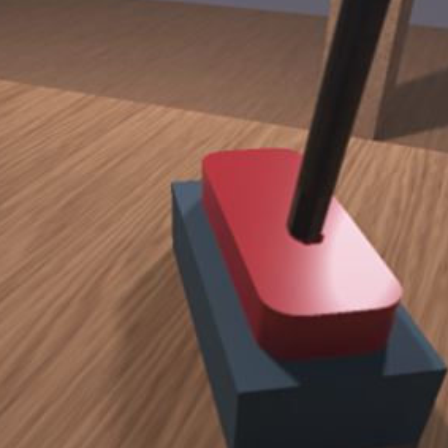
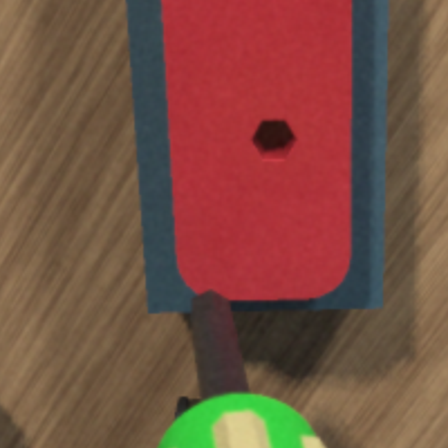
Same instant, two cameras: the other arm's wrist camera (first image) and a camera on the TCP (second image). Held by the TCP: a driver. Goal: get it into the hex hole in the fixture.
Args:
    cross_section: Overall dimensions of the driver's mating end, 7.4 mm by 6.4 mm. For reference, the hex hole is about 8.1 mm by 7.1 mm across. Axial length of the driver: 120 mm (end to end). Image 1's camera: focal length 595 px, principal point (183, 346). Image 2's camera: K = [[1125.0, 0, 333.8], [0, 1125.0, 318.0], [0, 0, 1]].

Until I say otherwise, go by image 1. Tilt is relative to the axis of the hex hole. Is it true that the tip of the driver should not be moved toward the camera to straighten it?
Yes
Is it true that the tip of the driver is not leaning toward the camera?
No
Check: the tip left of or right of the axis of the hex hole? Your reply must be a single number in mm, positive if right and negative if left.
-1.5
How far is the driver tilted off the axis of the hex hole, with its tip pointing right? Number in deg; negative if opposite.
-6.3
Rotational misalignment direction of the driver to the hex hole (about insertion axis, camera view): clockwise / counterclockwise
counterclockwise
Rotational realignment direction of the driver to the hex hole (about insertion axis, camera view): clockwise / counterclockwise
clockwise
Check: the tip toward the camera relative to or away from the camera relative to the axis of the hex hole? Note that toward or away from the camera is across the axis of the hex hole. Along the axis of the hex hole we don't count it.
Toward
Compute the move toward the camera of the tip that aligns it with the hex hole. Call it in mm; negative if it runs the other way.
-28.1
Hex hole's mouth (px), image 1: (308, 236)
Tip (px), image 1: (302, 233)
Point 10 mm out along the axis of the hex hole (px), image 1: (314, 200)
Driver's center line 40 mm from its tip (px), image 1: (363, 9)
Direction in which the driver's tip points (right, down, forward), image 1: [-0.11, 0.76, 0.64]
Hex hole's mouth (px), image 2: (273, 140)
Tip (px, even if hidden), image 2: (209, 307)
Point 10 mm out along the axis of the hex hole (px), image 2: (274, 154)
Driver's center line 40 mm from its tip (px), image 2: (228, 414)
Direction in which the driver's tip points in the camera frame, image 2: [-0.17, -0.39, 0.90]
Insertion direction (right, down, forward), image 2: [-0.05, -0.39, 0.92]
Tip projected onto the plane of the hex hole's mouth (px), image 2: (213, 273)
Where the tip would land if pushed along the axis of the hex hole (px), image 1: (292, 300)
